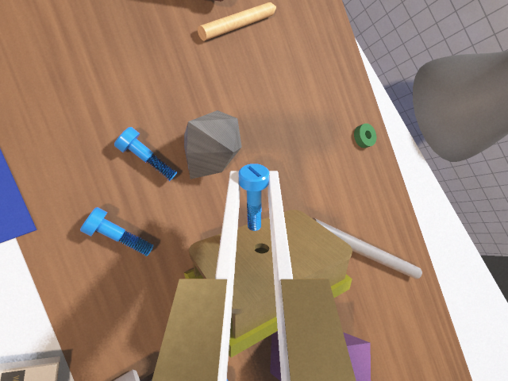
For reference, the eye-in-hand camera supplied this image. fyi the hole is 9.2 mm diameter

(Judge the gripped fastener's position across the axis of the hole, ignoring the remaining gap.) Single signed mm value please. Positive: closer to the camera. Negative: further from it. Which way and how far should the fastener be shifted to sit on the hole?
2.7
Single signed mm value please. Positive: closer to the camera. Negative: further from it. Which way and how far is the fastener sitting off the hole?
-2.7
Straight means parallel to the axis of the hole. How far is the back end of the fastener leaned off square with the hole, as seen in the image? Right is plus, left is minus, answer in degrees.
-1.6°
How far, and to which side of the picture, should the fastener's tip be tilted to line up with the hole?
1.6° to the left
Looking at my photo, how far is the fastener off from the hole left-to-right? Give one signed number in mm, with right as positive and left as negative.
-4.7 mm
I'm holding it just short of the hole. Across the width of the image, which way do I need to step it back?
To the right.
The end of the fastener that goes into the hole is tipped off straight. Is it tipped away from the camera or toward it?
away
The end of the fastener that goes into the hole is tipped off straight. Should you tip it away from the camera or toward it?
toward
